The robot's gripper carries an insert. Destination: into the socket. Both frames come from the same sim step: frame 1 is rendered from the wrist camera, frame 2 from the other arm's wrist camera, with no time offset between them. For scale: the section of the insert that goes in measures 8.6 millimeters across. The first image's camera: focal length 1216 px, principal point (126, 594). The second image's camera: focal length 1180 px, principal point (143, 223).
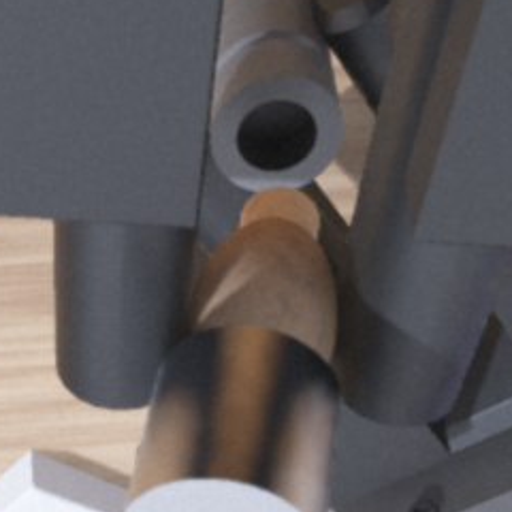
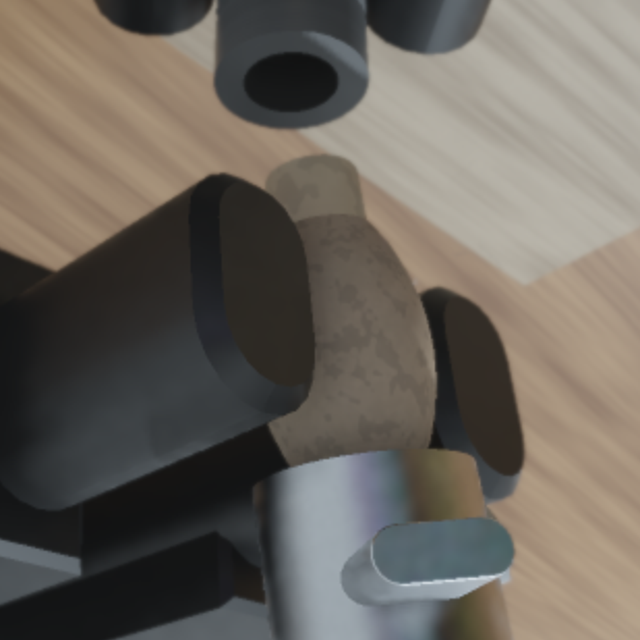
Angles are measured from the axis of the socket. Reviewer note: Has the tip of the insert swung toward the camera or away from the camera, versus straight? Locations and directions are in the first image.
The tip has swung 2° away from the camera.

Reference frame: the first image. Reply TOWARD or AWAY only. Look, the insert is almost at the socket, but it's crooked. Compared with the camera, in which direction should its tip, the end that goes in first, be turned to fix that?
TOWARD

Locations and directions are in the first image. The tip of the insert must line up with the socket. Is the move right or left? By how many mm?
Right, 0.7 mm

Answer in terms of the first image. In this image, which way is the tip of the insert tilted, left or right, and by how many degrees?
Right, 11 degrees

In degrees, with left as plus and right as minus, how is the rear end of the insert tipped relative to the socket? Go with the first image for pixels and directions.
+11°

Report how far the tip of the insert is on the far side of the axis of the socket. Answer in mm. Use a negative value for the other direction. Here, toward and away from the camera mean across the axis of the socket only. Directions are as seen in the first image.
2.0
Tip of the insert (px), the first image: (280, 217)
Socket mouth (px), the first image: (276, 136)
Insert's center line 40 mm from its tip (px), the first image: (230, 489)
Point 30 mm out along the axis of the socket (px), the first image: (300, 314)
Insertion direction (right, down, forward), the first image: [-0.01, -0.82, 0.58]
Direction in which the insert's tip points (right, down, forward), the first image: [0.19, -0.80, 0.57]
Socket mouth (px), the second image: (290, 83)
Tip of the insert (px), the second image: (310, 175)
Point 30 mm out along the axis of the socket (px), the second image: (293, 359)
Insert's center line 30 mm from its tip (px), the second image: (366, 503)
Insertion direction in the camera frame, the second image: [0.06, -0.84, 0.53]
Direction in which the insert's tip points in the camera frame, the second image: [-0.09, -0.90, 0.42]
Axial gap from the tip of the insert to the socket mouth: 12.0 mm
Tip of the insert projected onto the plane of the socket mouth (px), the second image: (308, 74)
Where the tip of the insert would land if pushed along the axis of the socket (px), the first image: (272, 152)

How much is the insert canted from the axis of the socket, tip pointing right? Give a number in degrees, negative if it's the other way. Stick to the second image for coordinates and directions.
-8
